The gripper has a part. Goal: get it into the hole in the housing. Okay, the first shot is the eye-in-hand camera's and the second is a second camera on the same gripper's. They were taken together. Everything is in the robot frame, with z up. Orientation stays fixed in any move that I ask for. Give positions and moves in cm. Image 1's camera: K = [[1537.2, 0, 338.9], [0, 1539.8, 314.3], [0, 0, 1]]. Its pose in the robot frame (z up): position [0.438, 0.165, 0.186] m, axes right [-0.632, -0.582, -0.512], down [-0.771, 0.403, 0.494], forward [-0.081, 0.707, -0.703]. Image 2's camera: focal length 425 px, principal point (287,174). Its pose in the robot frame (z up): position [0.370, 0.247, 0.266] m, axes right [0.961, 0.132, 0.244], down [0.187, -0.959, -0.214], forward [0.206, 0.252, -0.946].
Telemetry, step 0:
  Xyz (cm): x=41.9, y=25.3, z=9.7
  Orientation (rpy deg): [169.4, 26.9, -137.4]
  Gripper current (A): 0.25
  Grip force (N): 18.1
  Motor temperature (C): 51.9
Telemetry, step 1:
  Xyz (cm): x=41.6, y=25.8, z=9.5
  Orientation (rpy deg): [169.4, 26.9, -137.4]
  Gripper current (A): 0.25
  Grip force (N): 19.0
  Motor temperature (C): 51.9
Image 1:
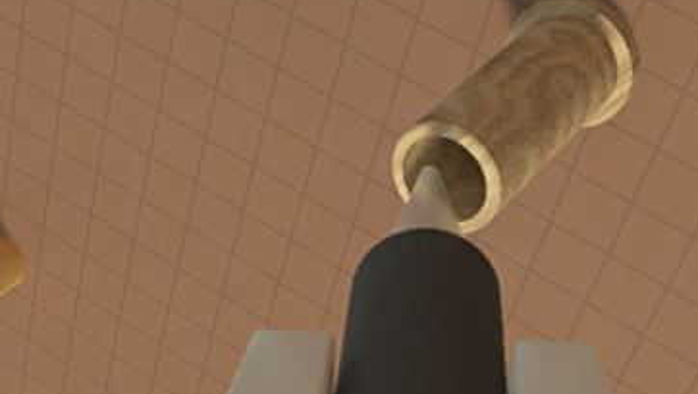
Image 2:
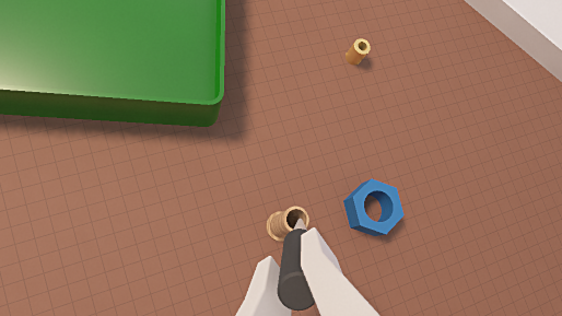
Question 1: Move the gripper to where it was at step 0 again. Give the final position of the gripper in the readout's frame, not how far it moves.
x=41.9, y=25.3, z=9.7
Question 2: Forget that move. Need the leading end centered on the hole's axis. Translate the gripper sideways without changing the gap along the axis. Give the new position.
x=41.4, y=25.8, z=9.5
